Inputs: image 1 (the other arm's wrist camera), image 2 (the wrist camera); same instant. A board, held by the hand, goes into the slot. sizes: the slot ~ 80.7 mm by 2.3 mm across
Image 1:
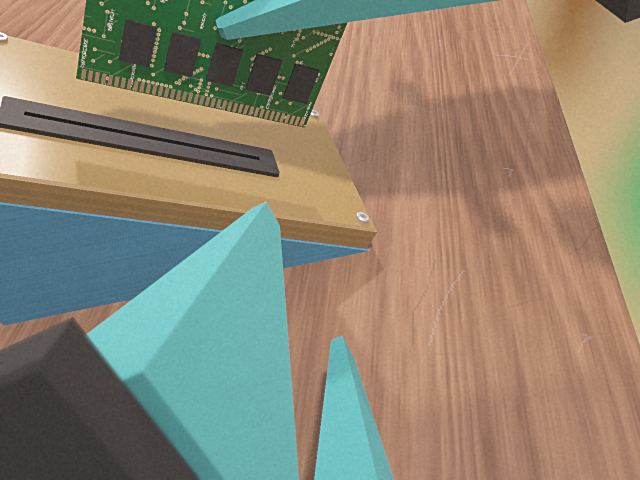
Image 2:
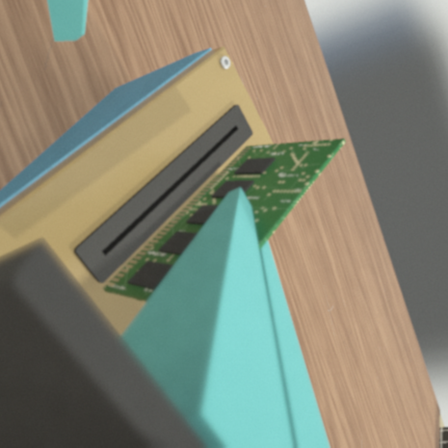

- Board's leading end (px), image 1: (200, 104)
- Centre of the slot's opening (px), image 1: (152, 137)
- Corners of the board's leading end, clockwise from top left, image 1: (82, 78), (299, 124), (300, 127), (82, 80)
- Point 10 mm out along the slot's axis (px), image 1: (159, 113)
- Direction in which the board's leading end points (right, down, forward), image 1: [-0.36, 0.74, 0.57]
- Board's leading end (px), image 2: (185, 208)
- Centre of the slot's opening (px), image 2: (178, 182)
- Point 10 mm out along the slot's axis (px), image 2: (194, 182)
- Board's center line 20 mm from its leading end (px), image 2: (224, 210)
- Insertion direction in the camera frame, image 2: [-0.72, 0.03, 0.69]
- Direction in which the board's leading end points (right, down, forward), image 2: [-0.74, 0.02, 0.67]
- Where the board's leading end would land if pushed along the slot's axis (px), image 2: (159, 208)
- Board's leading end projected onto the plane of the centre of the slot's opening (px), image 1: (188, 141)
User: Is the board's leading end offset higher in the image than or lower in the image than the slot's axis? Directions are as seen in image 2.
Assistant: Lower
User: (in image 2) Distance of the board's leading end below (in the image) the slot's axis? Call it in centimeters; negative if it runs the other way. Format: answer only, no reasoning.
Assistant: 0.98
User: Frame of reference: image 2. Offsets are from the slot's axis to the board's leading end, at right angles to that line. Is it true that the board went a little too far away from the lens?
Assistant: No
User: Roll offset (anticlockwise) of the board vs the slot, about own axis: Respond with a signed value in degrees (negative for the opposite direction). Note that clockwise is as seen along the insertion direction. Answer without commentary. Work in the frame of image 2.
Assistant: -1
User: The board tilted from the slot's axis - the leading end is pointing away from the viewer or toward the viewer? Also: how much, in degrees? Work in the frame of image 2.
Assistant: Toward, 2°
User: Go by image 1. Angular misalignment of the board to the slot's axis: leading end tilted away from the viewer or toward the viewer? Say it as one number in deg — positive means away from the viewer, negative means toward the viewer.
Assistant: -1
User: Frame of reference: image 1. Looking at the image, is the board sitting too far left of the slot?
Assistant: No
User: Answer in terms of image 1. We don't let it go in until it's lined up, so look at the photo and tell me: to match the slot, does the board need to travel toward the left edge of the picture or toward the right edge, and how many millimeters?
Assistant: Toward the left edge, 12.1 mm
